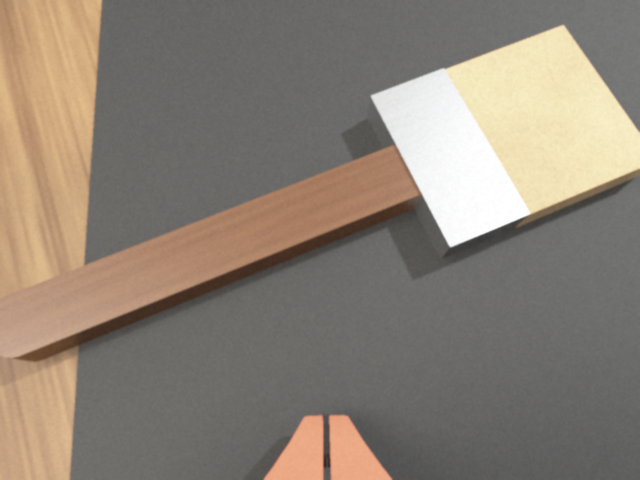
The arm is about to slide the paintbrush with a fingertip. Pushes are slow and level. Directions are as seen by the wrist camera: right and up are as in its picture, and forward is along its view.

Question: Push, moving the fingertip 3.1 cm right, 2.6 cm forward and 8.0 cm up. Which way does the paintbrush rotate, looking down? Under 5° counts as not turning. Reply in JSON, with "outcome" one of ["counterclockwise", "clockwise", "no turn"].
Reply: {"outcome": "no turn"}
